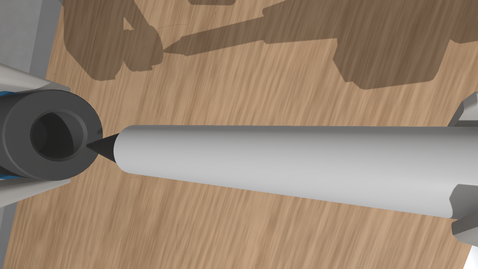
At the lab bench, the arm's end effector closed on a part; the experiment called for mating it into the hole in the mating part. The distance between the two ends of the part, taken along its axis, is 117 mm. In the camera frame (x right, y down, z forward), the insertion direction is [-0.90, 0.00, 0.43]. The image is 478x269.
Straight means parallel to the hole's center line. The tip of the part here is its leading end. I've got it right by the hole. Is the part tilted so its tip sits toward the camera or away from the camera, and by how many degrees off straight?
Tip away from the camera, 2°
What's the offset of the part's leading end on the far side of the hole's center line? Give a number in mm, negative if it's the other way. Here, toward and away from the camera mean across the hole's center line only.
+6
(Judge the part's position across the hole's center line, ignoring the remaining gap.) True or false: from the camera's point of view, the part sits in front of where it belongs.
False
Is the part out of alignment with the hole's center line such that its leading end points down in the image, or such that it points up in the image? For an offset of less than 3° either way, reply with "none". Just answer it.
none
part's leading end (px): (88, 145)
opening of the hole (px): (61, 135)
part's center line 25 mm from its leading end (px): (141, 149)
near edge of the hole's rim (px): (33, 134)
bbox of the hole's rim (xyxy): [33, 111, 84, 158]
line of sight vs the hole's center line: 29°
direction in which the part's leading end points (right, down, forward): [-0.89, -0.02, 0.47]
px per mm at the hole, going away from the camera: 3.4
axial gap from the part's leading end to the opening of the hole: 5 mm
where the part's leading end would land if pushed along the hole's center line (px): (79, 145)
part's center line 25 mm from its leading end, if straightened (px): (143, 147)
